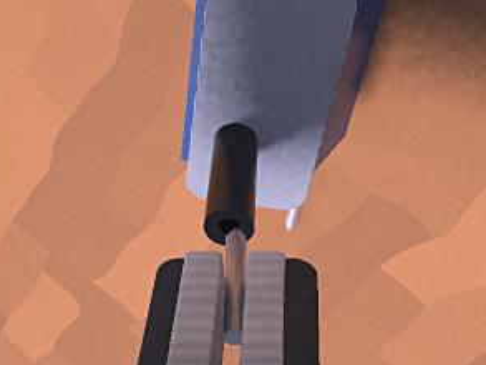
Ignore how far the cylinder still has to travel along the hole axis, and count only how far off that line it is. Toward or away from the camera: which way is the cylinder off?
Toward the camera
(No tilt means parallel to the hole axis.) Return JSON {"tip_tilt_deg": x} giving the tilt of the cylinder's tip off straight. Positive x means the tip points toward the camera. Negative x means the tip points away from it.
{"tip_tilt_deg": -4}
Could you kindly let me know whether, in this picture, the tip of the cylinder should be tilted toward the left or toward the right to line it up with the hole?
The tip should be tilted toward the right.
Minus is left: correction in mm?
-1.4 mm
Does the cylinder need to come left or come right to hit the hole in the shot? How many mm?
Left, 1.4 mm
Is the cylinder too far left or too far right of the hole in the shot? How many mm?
Right, 1.4 mm
